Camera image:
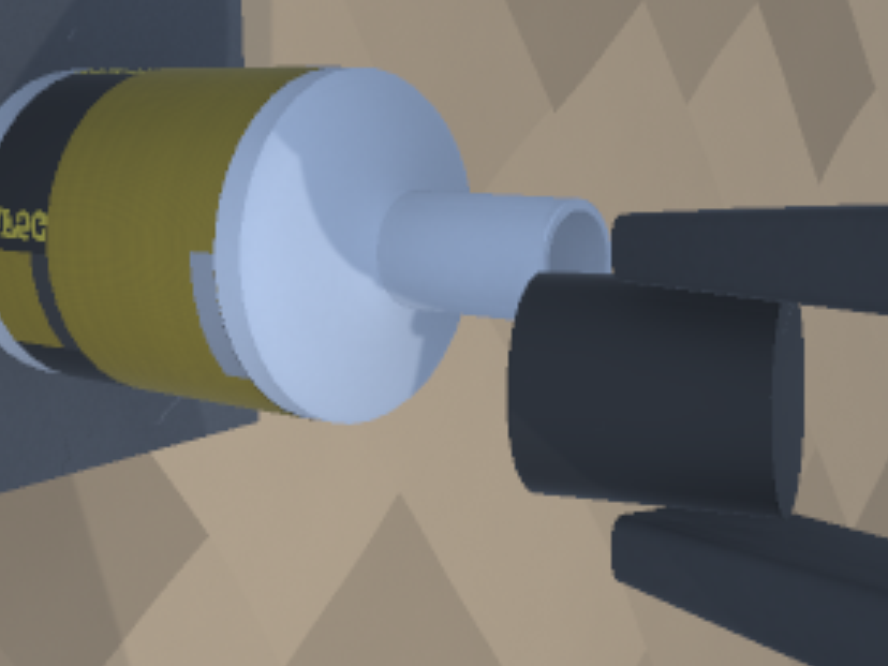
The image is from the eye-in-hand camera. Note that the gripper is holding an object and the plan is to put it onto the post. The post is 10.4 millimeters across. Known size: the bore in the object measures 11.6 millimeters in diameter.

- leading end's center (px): (536, 381)
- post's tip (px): (578, 262)
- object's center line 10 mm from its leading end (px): (681, 391)
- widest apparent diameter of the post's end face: 128 px
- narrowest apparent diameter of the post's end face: 71 px
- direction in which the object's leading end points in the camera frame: [-0.89, 0.00, 0.46]
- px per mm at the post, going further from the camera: 6.9
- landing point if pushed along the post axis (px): (444, 368)
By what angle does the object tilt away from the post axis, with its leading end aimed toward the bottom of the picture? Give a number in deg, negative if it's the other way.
+3.1
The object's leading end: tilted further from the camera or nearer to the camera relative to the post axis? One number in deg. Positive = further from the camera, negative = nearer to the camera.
-18.8
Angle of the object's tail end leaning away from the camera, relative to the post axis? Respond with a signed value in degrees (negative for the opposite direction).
+18.8
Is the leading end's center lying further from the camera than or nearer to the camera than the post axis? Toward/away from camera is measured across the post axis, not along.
nearer
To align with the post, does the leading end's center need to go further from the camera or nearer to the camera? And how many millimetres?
16.5 mm further
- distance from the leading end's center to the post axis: 18.8 mm
